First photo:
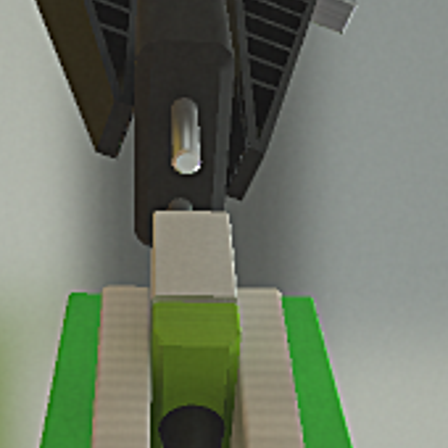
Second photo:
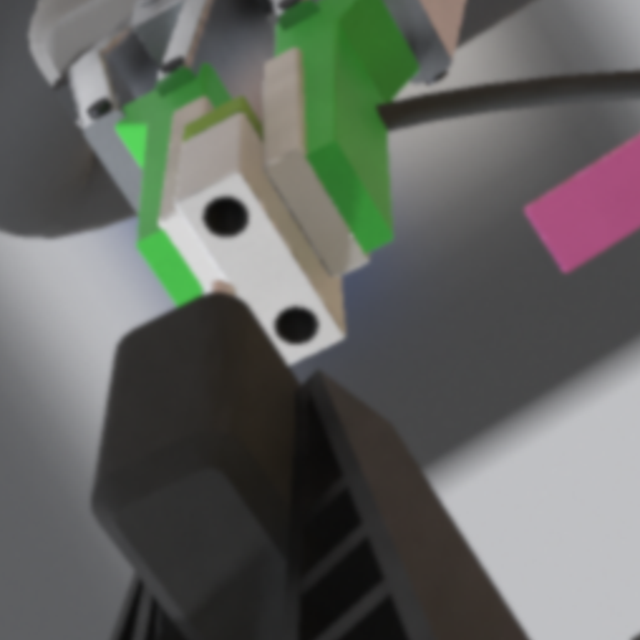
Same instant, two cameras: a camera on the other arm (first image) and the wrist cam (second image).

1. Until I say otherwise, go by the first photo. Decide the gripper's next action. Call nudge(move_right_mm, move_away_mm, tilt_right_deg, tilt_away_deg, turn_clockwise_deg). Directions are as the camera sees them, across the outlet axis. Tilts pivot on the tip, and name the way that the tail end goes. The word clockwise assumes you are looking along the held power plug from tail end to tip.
nudge(-0.1, 0.3, 0, 0, 0)
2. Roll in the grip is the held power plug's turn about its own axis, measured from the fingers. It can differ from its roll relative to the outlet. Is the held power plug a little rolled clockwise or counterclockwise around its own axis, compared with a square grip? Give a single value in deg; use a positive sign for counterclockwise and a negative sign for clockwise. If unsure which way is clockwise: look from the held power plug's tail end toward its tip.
-20
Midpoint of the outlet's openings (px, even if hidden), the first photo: (186, 297)
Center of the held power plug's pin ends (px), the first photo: (184, 216)
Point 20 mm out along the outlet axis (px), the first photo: (184, 223)
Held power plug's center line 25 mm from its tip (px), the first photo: (180, 141)
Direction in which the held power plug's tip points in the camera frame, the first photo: [0.01, 0.67, -0.74]
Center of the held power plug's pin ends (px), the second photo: (259, 353)
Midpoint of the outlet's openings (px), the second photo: (261, 272)
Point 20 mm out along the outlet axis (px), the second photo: (261, 348)
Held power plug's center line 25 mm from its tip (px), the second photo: (258, 469)
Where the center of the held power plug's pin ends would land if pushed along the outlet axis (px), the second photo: (260, 270)
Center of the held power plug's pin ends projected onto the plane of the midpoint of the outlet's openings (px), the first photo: (187, 296)
